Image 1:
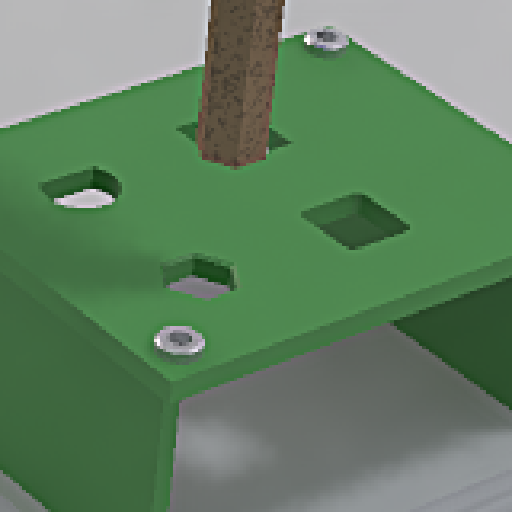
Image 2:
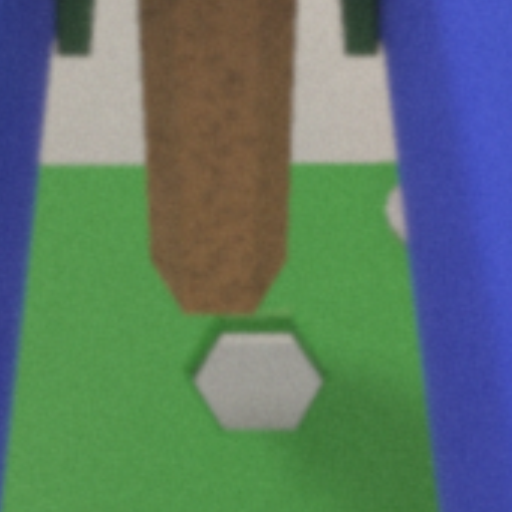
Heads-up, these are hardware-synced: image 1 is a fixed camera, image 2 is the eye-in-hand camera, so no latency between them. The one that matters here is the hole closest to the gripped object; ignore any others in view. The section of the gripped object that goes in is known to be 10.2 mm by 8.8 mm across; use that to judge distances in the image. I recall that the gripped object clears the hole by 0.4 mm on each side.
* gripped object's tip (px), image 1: (230, 149)
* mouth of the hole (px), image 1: (200, 275)
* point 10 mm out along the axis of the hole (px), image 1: (207, 213)
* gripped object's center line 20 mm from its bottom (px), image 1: (245, 17)
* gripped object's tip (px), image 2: (218, 260)
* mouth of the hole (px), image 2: (258, 369)
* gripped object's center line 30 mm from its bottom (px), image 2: (217, 41)
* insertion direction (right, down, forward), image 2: [0.02, 0.65, 0.76]
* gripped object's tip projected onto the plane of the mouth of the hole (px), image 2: (219, 371)
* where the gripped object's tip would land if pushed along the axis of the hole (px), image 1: (217, 268)

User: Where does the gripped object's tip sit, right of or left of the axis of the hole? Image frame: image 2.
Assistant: left

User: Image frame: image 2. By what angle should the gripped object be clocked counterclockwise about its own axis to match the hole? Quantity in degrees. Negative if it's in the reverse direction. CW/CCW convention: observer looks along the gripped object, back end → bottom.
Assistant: +1

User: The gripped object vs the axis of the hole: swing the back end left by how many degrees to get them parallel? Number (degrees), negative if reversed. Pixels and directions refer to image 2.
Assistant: 0

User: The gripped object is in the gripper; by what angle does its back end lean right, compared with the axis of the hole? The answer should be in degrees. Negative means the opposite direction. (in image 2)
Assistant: 0

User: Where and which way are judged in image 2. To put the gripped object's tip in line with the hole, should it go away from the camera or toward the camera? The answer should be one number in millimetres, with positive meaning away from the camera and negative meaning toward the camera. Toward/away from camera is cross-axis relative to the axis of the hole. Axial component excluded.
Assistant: +0.3

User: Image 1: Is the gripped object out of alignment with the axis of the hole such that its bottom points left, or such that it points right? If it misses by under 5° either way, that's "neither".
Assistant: neither
